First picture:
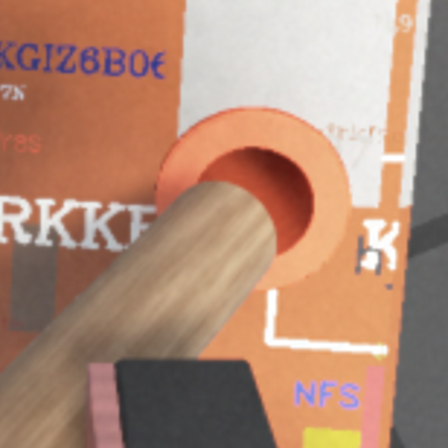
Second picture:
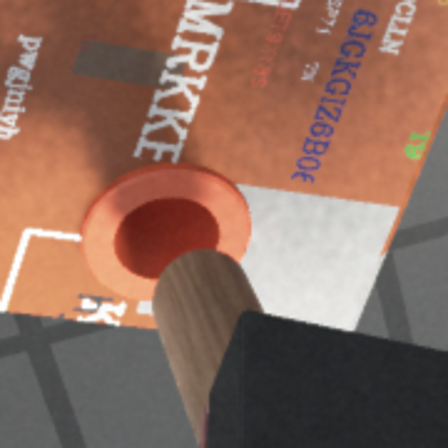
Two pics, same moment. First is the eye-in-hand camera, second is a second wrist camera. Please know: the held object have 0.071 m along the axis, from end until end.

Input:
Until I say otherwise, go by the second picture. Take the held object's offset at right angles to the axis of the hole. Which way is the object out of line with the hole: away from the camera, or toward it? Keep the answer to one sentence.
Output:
It is out of line toward the camera.

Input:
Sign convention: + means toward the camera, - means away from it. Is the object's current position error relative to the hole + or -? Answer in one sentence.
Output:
The error is +.

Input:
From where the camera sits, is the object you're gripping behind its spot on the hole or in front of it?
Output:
In front

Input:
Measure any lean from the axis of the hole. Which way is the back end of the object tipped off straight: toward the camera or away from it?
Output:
The back end is tipped toward the camera.

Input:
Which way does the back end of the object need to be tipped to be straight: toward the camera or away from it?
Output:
The back end needs to be tipped away from the camera.

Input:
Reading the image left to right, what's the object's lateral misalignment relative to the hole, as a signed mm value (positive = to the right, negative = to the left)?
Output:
+2.8 mm

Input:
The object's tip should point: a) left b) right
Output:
b

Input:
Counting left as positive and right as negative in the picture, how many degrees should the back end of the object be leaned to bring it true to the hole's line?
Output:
7°

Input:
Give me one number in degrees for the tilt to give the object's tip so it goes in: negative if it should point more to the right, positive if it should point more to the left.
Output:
-7°
